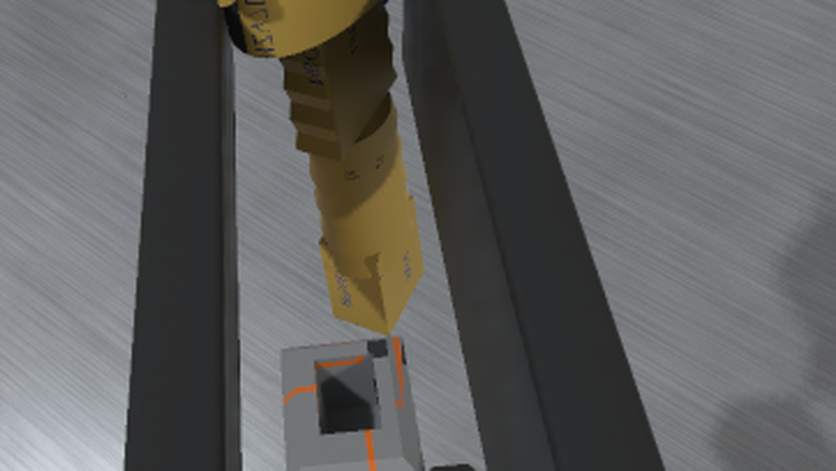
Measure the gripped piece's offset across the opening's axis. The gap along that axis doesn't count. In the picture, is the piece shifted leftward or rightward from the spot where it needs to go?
It's shifted rightward.

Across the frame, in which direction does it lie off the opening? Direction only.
right

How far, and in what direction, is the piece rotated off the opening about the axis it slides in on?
31 degrees clockwise

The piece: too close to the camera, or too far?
Too far

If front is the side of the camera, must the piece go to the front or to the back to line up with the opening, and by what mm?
To the front, 4 mm.
